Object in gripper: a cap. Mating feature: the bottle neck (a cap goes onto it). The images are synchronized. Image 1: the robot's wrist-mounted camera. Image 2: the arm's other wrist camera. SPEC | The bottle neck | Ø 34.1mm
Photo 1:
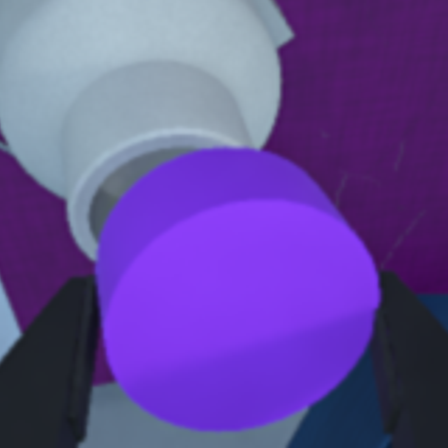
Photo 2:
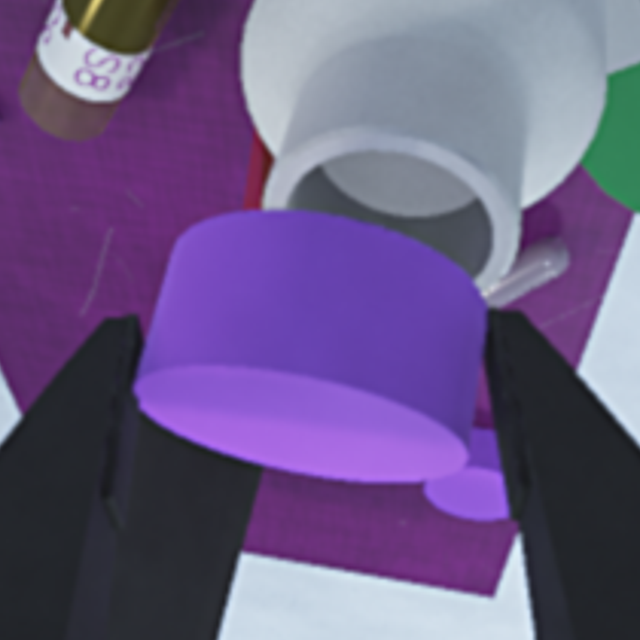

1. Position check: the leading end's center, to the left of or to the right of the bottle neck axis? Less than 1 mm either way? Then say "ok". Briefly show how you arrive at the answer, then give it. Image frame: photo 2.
Leading end at [328, 292], bottle neck at [387, 234]
Gap along the axis ≈ 12.1 mm
Pushed straight on, it lands at [346, 225]
Its miss has a component of 42.3 px to the left
Scale that way ≈ 7.56 px/mm
Offset = 42.3 / 7.56 = 5.6 mm
Answer: left
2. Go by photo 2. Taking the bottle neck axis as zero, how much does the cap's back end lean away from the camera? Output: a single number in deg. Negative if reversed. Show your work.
If it were straight, the cap would be seen about 49° from end-on
It's seen about 65° from end-on
Its back end leans 65 - 49 = 16° further from the camera, so its leading end points nearer to the camera
Answer: 16
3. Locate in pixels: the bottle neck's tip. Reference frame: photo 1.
[172, 213]
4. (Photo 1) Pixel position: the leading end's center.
[220, 261]
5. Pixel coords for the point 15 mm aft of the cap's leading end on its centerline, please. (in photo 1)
[242, 314]
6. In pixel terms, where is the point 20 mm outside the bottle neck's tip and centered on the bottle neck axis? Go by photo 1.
[195, 303]
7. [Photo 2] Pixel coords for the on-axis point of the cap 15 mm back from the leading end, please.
[304, 405]
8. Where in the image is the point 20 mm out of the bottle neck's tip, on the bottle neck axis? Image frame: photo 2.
[362, 351]
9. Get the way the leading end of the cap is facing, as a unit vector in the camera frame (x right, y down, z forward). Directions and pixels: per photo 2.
[0.19, -0.91, 0.38]
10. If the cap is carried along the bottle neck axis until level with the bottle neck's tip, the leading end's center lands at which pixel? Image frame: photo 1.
[204, 210]
